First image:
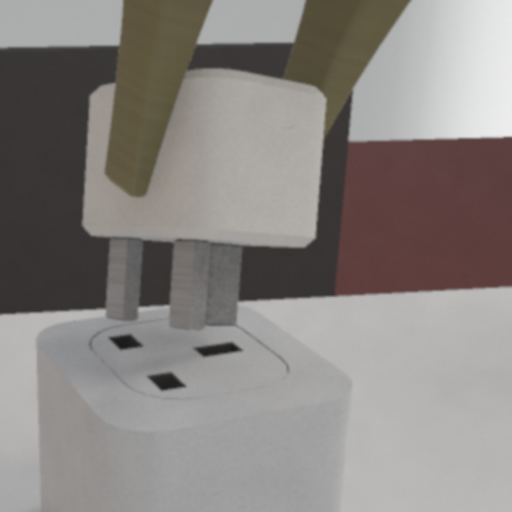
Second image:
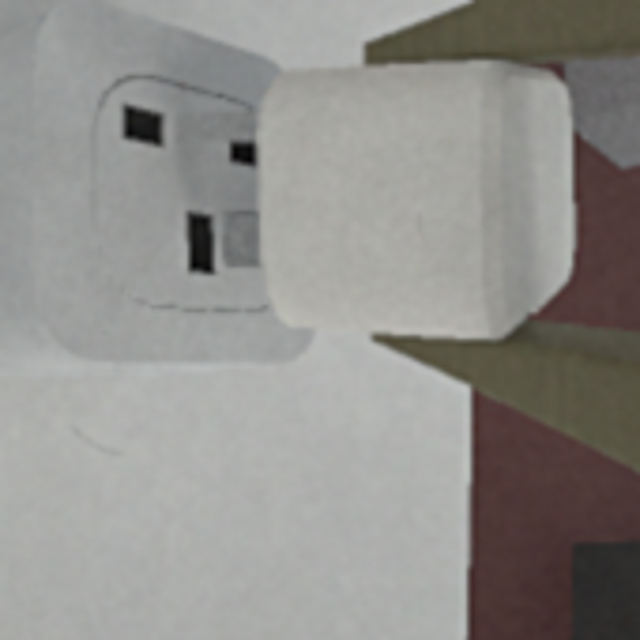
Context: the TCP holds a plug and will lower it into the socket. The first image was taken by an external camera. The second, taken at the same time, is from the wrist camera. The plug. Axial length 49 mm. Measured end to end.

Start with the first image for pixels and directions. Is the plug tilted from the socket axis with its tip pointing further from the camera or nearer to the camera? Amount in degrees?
18° nearer
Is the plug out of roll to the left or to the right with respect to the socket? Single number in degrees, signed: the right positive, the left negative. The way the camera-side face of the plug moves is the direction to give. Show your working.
Across its tip, its midline runs from [144, 324] to [230, 325]
Matched to the socket, that would run from [138, 323] to [237, 326]
So it's rolled about 13° to the right
Final answer: 13
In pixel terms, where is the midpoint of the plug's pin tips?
[188, 324]
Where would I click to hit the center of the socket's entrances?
[186, 354]
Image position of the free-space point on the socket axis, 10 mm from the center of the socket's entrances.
[187, 310]
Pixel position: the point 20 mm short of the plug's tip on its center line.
[195, 228]
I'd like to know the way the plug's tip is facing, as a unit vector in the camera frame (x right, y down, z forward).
[-0.06, 0.99, 0.10]
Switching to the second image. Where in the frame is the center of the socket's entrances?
[198, 196]
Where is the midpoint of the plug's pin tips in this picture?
[227, 189]
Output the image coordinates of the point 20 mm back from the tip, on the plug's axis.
[346, 190]
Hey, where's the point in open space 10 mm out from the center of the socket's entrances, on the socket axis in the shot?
[242, 183]
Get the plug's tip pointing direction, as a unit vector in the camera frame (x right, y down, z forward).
[-0.94, 0.03, 0.35]
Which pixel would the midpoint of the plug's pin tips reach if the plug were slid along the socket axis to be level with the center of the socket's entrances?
[198, 197]
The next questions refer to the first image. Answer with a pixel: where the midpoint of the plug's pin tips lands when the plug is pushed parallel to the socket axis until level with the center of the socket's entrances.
[187, 354]
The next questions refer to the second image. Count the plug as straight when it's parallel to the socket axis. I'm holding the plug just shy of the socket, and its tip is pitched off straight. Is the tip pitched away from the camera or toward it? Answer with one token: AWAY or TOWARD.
TOWARD
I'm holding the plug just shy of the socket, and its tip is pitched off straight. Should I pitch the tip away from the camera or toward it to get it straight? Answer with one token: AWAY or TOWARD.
AWAY
